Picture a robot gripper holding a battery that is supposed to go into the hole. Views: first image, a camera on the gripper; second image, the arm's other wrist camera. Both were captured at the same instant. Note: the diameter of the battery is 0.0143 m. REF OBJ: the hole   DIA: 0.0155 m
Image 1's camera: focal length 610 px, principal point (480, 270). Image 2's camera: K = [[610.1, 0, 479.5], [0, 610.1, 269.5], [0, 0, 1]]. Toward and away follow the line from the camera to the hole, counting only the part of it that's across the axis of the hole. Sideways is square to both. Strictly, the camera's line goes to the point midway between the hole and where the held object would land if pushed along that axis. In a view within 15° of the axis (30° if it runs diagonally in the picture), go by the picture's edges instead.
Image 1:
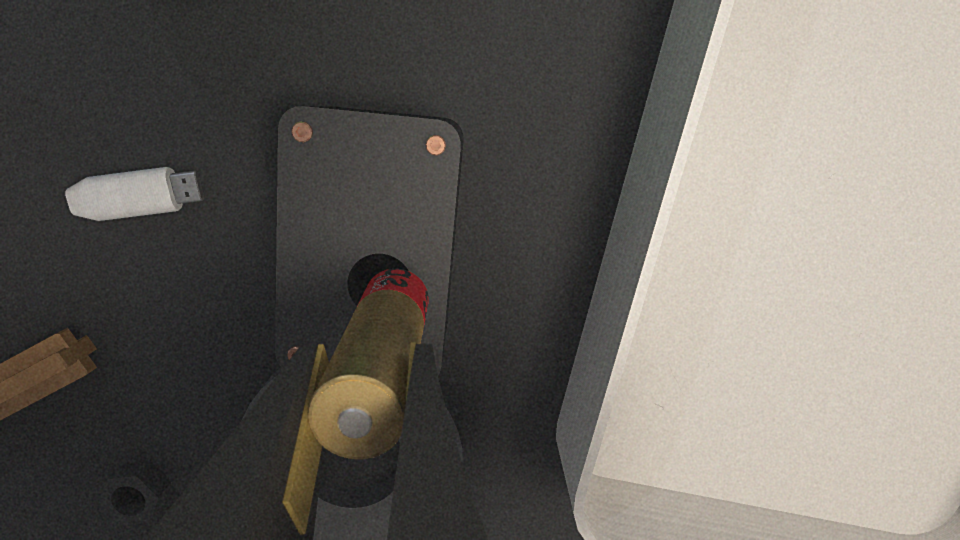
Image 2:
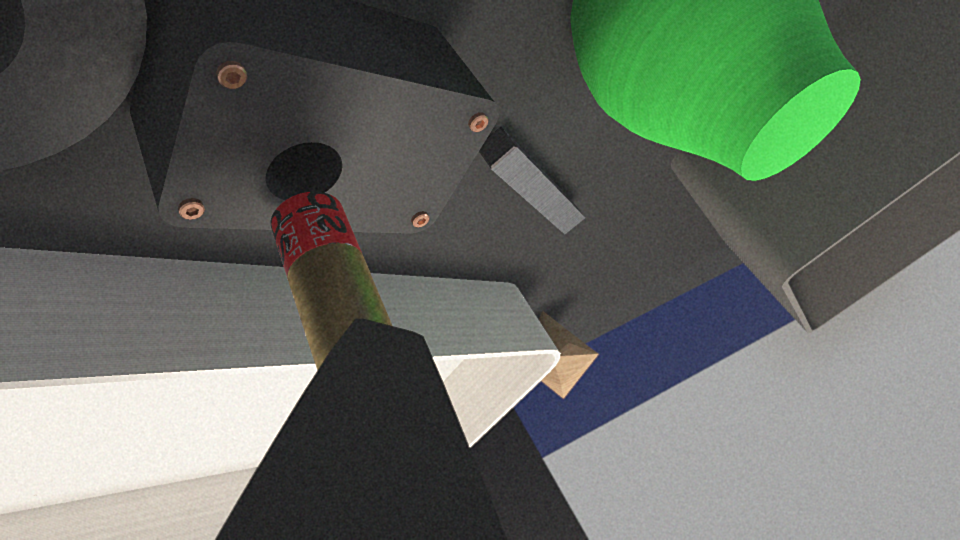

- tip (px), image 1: (397, 298)
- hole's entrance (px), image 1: (380, 285)
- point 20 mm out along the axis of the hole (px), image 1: (365, 312)
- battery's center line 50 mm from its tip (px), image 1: (355, 419)
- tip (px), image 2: (307, 217)
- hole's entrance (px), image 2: (305, 173)
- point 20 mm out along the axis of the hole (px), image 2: (339, 245)
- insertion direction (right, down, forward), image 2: [-0.46, -0.74, 0.49]
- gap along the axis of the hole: 7.5 mm
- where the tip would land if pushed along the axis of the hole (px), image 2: (295, 191)
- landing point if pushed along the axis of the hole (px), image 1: (401, 288)
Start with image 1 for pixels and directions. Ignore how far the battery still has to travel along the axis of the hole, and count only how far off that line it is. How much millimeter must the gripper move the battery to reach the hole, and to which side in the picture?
4.8 mm to the left
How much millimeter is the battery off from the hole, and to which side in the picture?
4.8 mm to the right
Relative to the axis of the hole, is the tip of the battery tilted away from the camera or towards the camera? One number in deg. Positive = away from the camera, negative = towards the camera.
-3
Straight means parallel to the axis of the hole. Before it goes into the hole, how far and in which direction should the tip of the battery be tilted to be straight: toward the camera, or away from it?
3° away from the camera
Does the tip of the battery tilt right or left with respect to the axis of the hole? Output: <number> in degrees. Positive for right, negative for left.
-2
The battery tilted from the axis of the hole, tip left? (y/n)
yes
